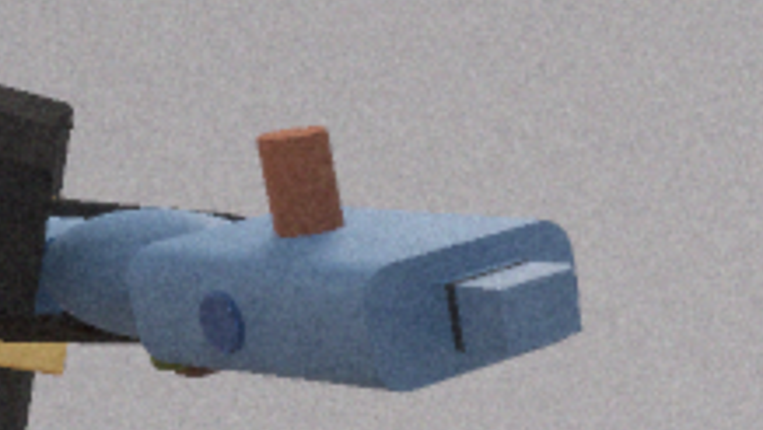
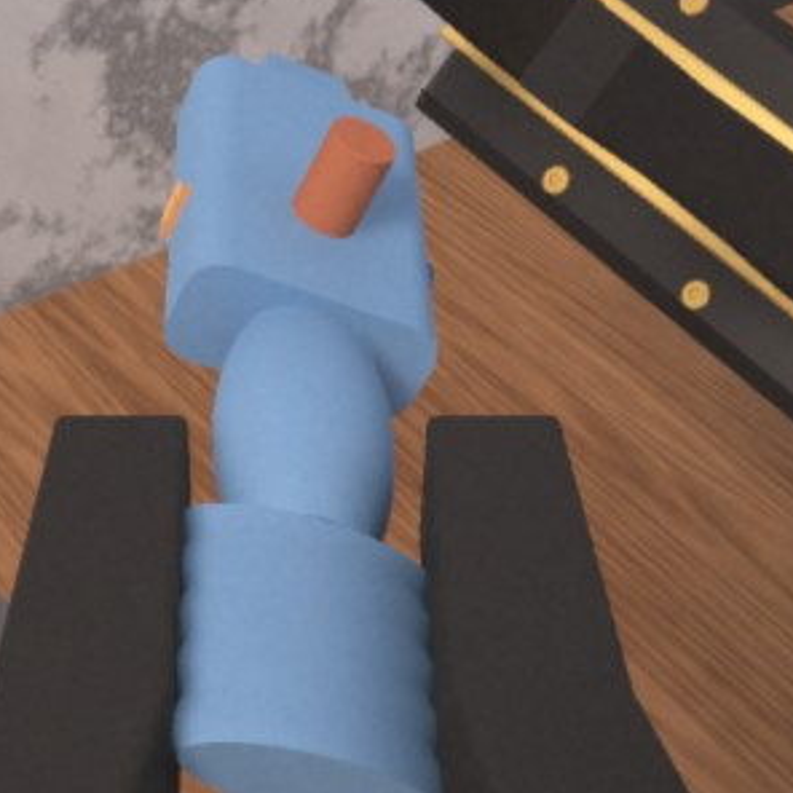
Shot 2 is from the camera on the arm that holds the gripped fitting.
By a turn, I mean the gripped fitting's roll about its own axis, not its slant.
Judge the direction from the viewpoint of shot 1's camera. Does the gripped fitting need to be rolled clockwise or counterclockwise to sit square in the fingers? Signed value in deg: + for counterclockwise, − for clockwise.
-23
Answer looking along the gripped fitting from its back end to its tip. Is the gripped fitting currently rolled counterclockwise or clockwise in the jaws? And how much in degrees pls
23 degrees clockwise
